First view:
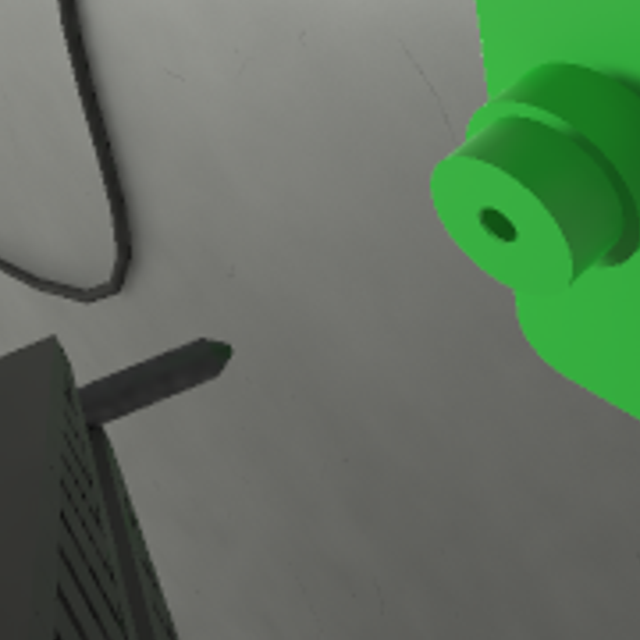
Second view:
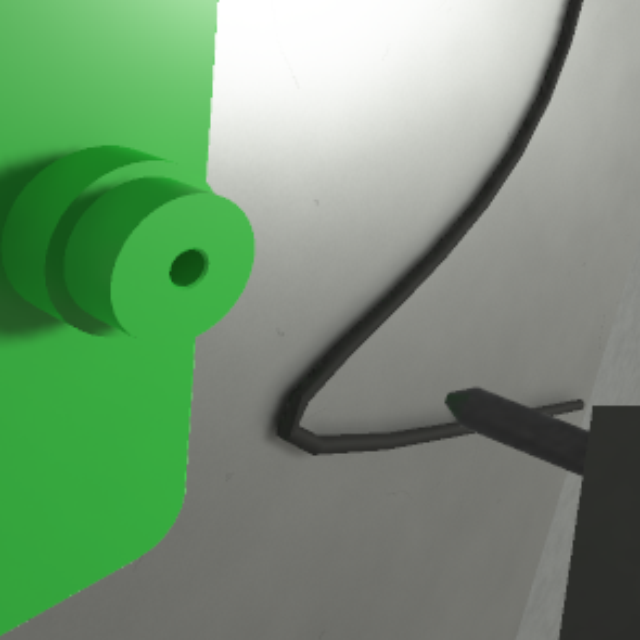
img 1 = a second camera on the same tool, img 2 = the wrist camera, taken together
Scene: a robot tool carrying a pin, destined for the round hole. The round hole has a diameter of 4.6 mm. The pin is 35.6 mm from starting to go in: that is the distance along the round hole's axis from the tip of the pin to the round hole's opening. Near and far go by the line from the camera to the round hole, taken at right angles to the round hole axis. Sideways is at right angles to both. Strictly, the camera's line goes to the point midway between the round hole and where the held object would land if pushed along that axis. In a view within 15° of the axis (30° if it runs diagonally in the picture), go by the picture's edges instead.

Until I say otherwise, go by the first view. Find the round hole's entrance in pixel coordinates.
[498, 226]
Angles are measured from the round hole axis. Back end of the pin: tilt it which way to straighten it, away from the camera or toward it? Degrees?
Toward the camera, 3°
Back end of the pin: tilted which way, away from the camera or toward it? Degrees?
Away from the camera, 3°
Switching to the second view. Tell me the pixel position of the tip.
[447, 397]
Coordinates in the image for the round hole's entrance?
[189, 268]
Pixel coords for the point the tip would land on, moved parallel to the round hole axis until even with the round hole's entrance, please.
[226, 299]
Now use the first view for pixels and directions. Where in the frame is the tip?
[230, 348]
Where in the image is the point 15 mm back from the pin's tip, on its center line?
[103, 400]
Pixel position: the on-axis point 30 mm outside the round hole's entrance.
[314, 380]
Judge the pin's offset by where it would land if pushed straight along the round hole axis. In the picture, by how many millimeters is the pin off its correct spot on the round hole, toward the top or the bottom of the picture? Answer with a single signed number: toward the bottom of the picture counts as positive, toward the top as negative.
-8 mm
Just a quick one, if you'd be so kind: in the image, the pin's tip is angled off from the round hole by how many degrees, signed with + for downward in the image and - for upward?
+15°
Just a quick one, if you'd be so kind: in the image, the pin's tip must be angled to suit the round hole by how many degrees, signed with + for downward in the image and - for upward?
-15°
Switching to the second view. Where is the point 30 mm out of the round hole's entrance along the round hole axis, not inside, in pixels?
[377, 350]
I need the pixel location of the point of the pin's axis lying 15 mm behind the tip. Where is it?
[578, 450]
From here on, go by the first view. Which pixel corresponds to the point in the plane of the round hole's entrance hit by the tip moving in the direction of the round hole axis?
[452, 171]
